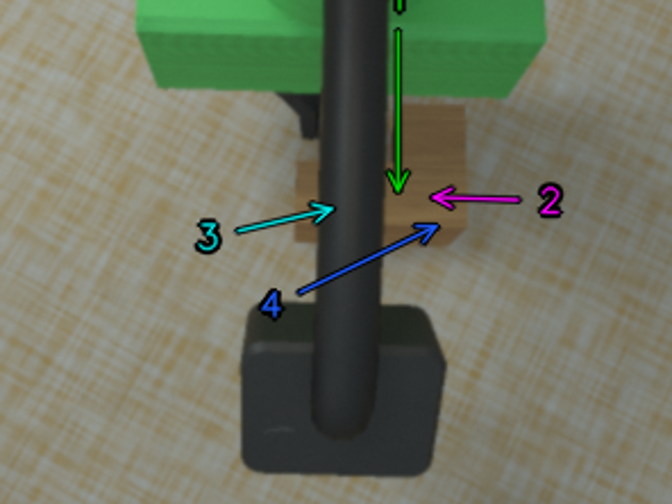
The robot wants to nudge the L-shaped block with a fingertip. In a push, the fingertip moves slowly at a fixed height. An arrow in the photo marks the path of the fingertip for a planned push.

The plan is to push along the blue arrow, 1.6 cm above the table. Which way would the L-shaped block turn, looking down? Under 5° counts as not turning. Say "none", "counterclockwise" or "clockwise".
counterclockwise
